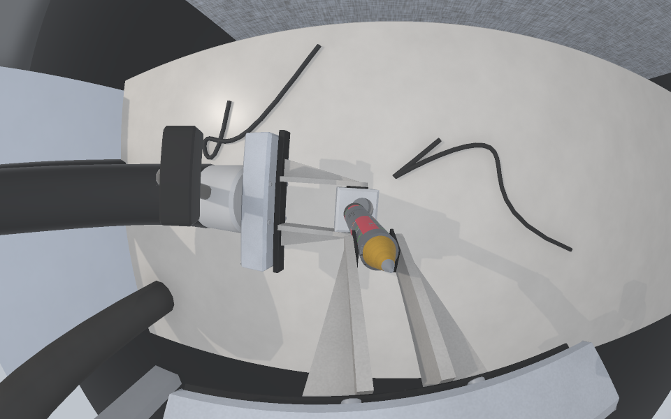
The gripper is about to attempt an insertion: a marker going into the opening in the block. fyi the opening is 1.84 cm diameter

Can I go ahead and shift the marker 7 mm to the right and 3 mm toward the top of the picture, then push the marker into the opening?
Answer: Not yet. Swing the marker's tail end 3.1° toward the top of the picture, pivoting on its leading end. Then make that move, and slide it straight in.
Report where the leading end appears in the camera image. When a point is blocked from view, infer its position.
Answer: (354, 213)
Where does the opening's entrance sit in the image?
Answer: (362, 209)
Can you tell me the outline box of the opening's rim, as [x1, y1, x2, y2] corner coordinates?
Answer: [350, 197, 373, 220]
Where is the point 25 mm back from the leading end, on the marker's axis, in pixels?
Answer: (358, 219)
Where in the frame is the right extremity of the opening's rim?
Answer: (373, 209)
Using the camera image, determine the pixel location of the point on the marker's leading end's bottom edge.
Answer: (354, 223)
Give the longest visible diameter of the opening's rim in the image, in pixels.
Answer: 23
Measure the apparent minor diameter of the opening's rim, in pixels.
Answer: 22
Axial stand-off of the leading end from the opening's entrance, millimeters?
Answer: Hard to tell from nearly end-on: roughly 1 to 23 mm. A side view would settle it.
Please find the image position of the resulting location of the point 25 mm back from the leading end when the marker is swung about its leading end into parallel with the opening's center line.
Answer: (358, 218)
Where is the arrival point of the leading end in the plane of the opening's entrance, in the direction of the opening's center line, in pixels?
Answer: (353, 212)
